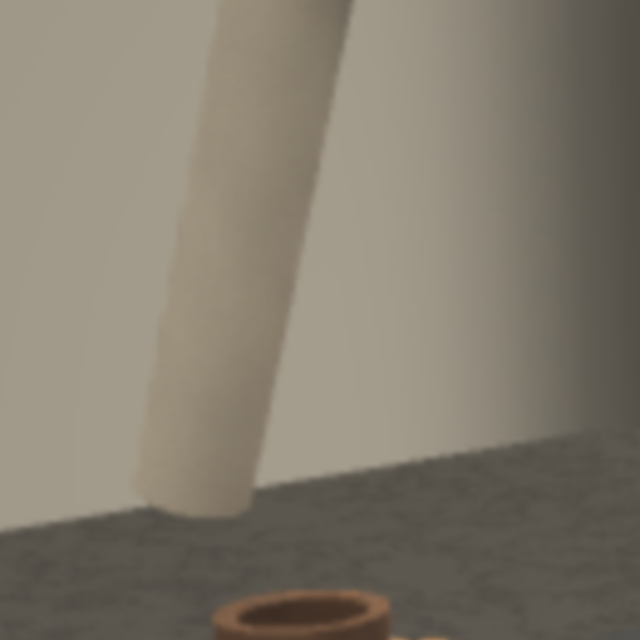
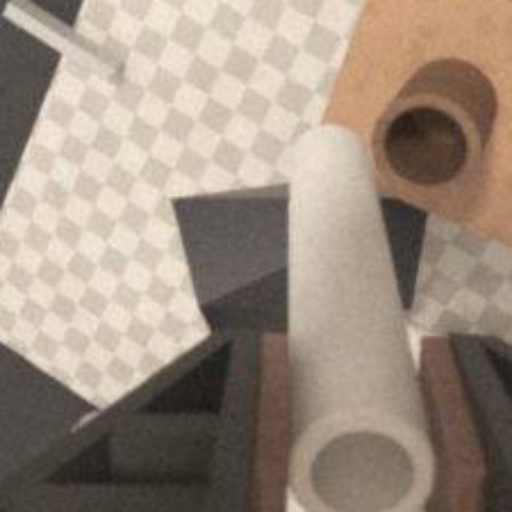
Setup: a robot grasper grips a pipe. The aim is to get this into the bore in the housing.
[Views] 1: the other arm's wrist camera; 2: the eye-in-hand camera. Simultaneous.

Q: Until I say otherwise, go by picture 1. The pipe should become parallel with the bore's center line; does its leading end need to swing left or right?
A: right
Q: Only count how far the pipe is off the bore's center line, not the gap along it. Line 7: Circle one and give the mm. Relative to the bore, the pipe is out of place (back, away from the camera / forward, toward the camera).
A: Back, away from the camera, 6.2 mm
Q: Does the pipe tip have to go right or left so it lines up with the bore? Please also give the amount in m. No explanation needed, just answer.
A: right, 0.0085 m
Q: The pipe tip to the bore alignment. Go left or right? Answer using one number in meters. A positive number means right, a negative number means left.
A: 0.0085
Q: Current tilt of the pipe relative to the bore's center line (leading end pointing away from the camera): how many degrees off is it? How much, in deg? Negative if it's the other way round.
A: 12
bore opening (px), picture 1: (302, 610)
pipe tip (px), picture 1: (191, 493)
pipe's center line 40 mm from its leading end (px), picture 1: (279, 39)
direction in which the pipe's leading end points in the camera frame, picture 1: [-0.27, 0.91, 0.30]
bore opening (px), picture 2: (424, 147)
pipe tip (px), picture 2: (329, 162)
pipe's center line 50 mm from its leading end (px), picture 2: (354, 399)
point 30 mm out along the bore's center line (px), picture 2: (375, 236)
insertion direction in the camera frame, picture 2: [0.31, -0.28, 0.91]
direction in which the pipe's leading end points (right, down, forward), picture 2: [0.01, -0.32, 0.95]
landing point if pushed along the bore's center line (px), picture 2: (348, 139)
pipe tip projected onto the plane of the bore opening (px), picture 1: (198, 601)
